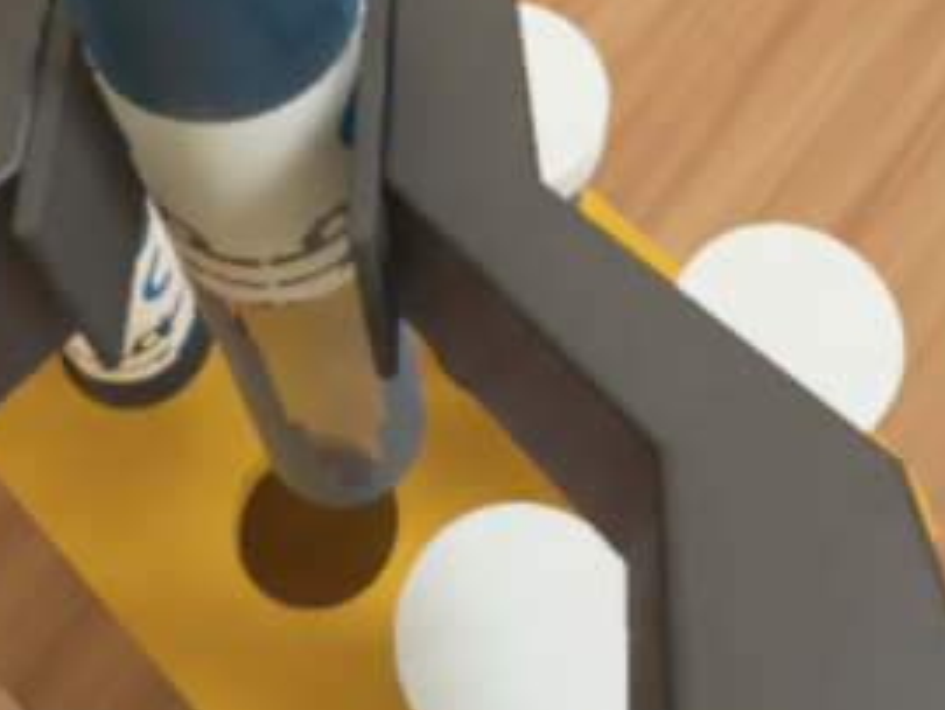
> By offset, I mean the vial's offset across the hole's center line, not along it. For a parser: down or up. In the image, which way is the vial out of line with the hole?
up
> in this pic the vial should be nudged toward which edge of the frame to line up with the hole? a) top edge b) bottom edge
b
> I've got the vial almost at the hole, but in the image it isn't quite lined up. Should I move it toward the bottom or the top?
bottom
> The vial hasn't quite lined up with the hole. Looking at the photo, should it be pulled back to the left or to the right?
It should be pulled back to the left.
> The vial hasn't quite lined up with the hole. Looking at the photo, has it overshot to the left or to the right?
It has overshot to the right.
